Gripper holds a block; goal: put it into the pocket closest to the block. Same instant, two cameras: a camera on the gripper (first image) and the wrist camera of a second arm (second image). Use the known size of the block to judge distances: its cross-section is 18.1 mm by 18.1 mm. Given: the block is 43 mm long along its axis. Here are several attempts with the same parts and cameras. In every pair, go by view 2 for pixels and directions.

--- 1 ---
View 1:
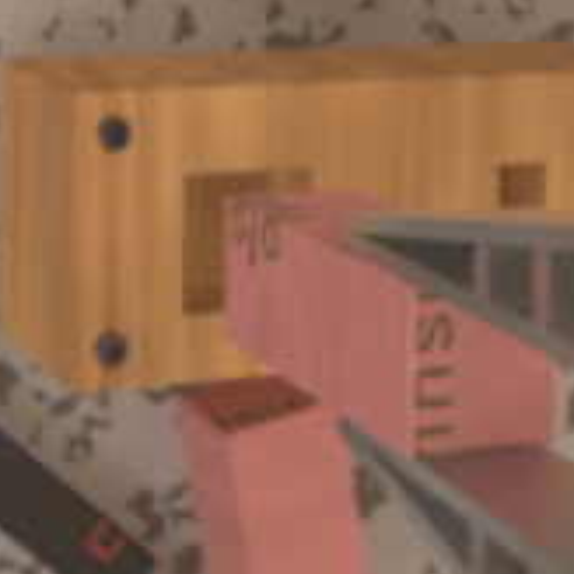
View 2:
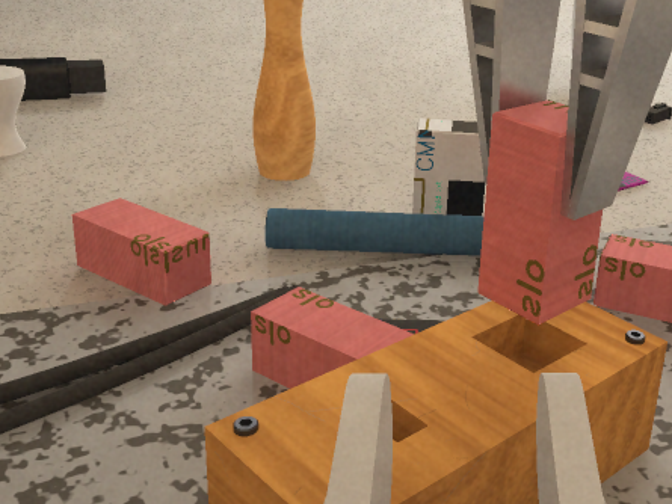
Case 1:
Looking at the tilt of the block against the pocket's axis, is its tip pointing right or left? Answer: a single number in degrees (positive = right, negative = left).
0.0

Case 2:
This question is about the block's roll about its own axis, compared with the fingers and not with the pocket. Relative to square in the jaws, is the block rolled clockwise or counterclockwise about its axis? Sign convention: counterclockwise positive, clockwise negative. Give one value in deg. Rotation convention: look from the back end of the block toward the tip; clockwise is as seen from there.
0.0

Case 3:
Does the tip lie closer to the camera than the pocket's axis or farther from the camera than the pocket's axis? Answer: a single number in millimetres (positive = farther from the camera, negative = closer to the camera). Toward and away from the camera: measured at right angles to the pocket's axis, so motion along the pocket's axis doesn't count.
0

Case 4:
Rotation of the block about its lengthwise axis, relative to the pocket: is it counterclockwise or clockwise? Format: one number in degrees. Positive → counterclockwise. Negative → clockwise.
0.0

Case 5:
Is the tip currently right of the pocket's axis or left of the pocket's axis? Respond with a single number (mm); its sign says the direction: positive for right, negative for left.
0

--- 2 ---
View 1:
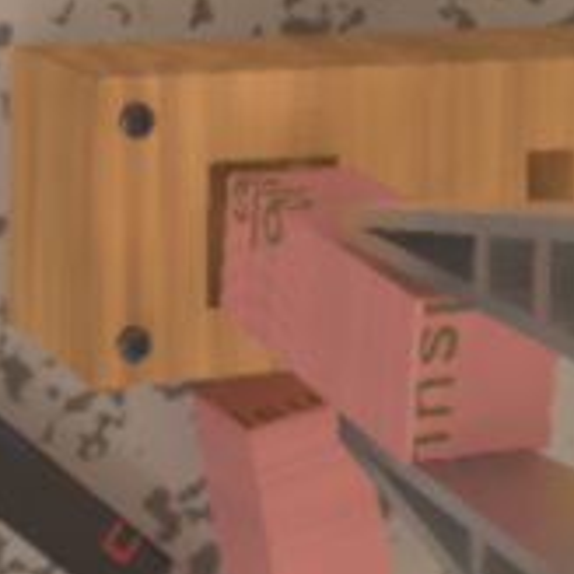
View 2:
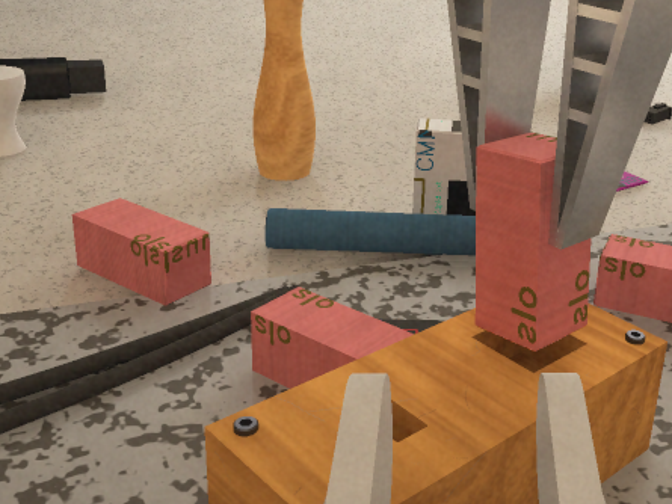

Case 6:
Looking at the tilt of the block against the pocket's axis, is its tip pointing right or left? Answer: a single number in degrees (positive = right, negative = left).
4.2

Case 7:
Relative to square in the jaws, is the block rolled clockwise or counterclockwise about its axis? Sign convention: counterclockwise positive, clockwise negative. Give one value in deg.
0.0

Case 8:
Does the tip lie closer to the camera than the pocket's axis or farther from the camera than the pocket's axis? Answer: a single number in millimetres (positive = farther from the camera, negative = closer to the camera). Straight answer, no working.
0

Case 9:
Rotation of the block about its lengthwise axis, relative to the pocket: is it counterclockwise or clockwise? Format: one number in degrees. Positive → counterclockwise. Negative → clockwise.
0.0

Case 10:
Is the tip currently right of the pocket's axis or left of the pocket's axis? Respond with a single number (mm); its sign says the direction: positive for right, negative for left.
0

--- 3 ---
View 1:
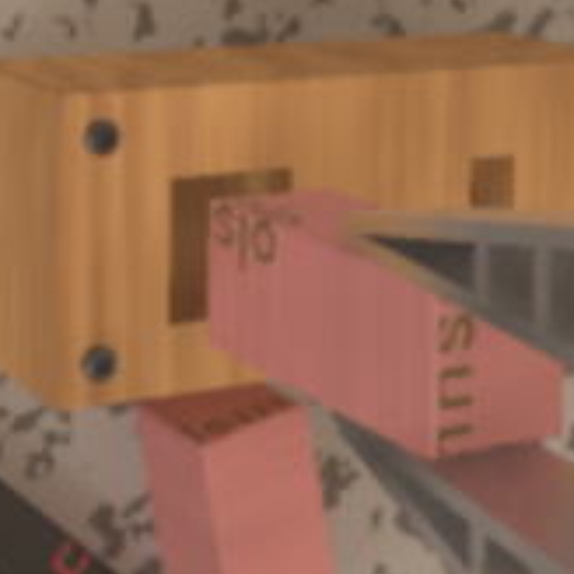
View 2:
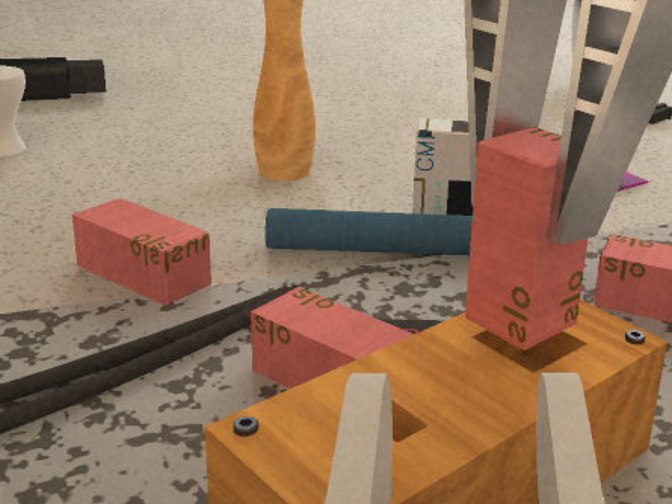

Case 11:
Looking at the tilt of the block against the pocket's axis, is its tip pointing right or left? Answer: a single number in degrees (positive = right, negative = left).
0.0

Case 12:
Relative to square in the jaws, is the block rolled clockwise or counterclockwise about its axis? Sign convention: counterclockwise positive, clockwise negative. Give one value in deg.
0.0

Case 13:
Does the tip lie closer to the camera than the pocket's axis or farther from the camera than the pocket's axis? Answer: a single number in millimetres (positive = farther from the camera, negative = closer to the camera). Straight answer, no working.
-1

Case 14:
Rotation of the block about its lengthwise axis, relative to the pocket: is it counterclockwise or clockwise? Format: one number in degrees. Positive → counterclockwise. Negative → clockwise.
0.0

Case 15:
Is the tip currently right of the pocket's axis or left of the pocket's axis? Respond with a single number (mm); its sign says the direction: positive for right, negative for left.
-2

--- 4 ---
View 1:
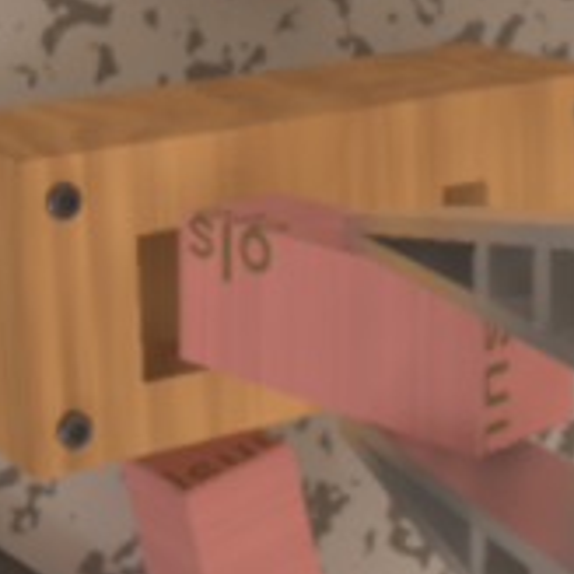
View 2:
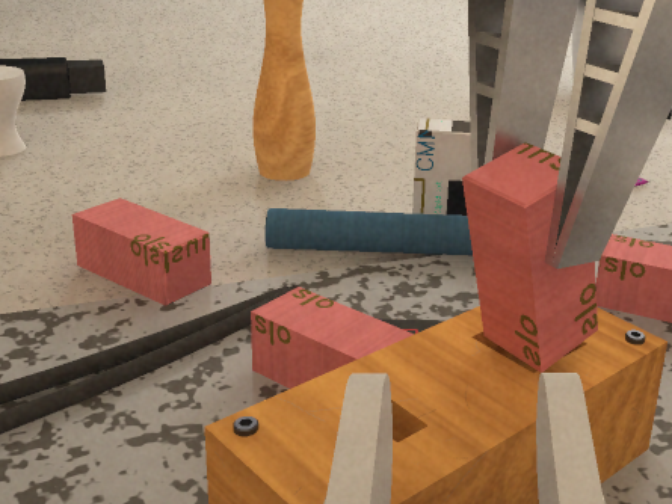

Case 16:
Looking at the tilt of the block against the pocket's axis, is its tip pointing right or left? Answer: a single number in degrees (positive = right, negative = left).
9.2

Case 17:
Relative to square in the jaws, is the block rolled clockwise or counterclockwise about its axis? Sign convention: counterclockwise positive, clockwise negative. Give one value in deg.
-0.1

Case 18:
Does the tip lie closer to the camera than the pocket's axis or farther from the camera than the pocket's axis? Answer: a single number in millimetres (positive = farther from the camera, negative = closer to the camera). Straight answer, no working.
-3

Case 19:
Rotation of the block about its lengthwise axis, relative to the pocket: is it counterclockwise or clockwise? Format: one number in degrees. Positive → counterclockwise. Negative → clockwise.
-3.7

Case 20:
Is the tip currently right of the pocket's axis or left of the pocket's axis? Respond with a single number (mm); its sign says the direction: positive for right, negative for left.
2
